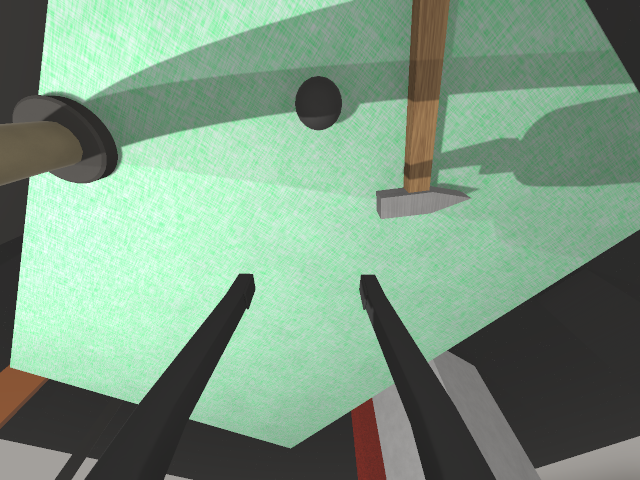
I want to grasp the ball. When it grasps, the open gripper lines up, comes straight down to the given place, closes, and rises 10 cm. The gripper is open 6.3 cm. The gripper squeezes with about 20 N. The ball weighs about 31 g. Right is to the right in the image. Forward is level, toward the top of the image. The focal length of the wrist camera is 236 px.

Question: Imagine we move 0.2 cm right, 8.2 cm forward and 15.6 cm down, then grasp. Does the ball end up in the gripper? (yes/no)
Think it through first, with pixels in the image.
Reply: Open fingertips: (282, 114) and (346, 115)
Their height above the table: 2.8 cm
Way in: clear.
The fingers overlap it by 1.8 cm from their tips.
Width at the pads: 4.3 cm
Once gripped, the pads press on it about 15° from head-on.
Weight: about 31 g
Center of mass: (318, 104), 0.9 cm horizontally from the middle of where it's gripped
The pads can hold that.
Answer: yes
